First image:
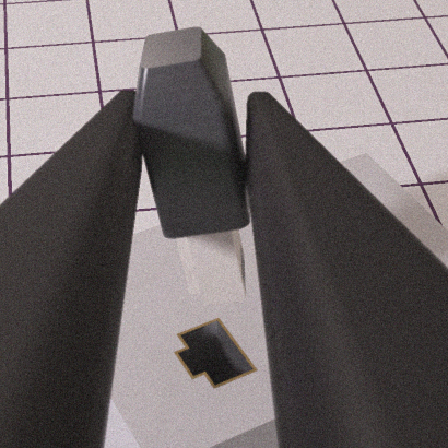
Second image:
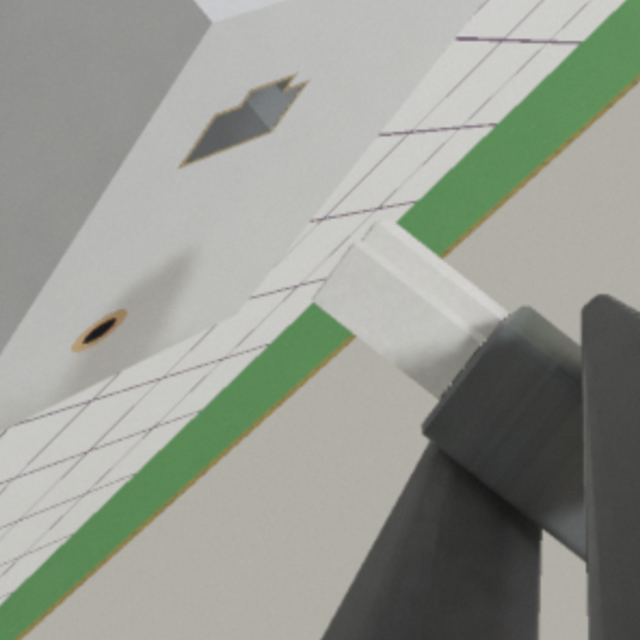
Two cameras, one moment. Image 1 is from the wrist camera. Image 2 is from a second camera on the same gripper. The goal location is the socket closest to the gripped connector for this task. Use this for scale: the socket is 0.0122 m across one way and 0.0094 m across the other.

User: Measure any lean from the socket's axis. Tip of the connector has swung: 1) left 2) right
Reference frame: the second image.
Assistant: 1
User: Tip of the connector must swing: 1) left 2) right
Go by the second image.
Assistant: 2
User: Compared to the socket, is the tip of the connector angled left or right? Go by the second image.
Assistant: Left.
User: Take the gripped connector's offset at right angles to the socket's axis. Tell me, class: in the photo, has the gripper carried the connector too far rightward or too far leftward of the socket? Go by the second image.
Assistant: It has carried it too far leftward.
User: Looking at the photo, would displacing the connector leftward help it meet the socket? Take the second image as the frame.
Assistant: No
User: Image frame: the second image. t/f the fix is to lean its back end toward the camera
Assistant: true
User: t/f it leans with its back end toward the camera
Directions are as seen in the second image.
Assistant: false
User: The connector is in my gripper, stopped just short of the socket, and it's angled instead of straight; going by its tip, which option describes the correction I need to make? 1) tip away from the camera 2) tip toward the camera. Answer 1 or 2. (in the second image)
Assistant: 1
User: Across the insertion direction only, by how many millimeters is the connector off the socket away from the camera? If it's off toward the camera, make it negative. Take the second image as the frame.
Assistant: +0.6 mm
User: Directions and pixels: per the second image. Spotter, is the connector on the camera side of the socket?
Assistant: No
